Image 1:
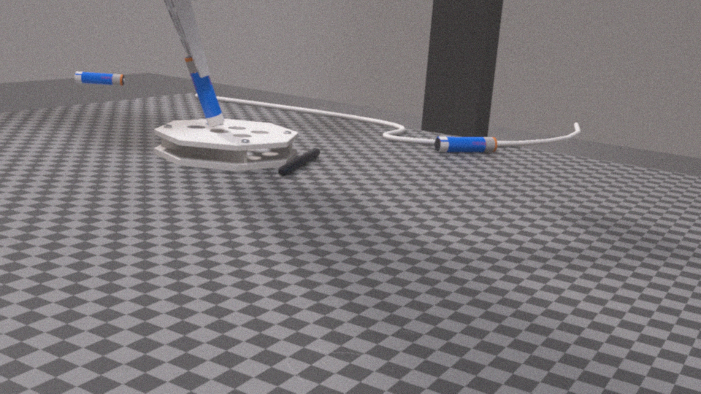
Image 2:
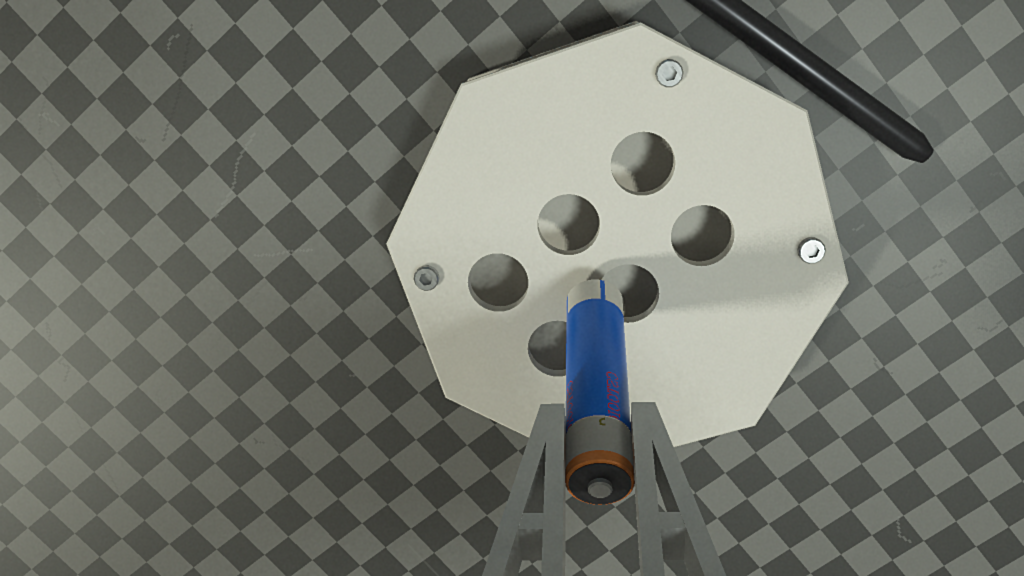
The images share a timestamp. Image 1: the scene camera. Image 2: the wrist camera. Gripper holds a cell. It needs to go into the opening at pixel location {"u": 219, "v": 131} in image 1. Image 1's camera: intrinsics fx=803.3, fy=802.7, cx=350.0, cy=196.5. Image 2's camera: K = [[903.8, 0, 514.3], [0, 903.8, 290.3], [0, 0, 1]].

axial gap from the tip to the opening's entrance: 3.3 mm
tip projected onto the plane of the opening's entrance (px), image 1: (216, 129)
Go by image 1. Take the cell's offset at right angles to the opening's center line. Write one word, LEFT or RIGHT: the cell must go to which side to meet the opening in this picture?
RIGHT
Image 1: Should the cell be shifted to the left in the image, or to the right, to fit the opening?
It should be shifted to the right.
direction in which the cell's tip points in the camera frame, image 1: [0.27, 0.89, 0.36]
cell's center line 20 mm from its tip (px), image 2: (596, 373)
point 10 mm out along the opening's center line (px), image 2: (631, 310)
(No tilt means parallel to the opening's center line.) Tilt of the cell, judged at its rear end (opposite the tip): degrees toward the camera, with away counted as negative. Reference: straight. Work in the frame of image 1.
4°
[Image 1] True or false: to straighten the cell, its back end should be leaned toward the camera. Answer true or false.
false
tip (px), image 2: (594, 300)
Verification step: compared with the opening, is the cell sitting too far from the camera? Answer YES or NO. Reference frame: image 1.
YES
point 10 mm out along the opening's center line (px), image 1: (219, 115)
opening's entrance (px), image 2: (628, 293)
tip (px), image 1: (216, 124)
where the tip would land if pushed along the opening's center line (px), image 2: (594, 294)
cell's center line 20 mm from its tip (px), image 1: (206, 93)
